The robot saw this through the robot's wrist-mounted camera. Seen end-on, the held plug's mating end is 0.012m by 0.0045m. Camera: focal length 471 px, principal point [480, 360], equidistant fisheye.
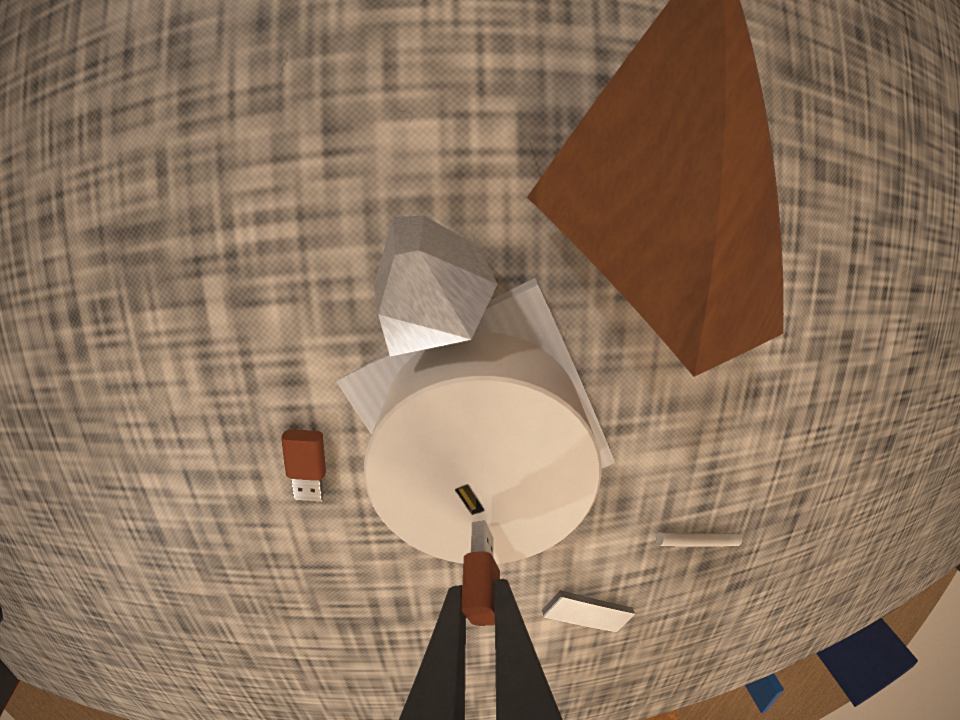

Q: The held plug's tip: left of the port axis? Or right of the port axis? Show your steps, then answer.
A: Leading end at [483, 530], port at [469, 500]
Gap along the axis ≈ 5.3 mm
Pushed straight in, it lands at [482, 519]
Its miss has a component of 13.2 px right
Scale that way ≈ 3.08 px/mm
Offset = 13.2 / 3.08 = 4.3 mm
So: Right

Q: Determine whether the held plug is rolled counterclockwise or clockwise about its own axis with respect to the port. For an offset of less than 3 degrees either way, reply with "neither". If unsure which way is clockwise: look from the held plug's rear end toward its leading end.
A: Clockwise

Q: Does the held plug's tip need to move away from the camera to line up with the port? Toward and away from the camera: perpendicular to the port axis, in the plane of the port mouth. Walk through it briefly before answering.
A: Leading end at [483, 530], port at [469, 500]
Gap along the axis ≈ 5.3 mm
Pushed straight in, it lands at [482, 519]
Its miss has a component of 19.2 px away from the camera
Scale that way ≈ 2.28 px/mm
Offset = 19.2 / 2.28 = 8.4 mm
So: No

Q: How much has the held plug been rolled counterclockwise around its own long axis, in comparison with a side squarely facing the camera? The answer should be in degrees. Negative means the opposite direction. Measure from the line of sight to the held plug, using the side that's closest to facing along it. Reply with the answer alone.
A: 14

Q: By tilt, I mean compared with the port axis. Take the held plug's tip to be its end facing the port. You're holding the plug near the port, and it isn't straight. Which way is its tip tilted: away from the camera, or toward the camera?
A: toward

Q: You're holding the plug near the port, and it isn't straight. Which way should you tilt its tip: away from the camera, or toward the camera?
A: away
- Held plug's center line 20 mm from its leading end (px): [481, 586]
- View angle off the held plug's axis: 59 degrees
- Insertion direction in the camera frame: [0.00, -0.39, 0.92]
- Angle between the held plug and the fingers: 16 degrees
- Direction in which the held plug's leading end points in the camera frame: [0.02, -0.62, 0.78]
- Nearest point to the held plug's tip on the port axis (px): [469, 510]
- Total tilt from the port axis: 16 degrees
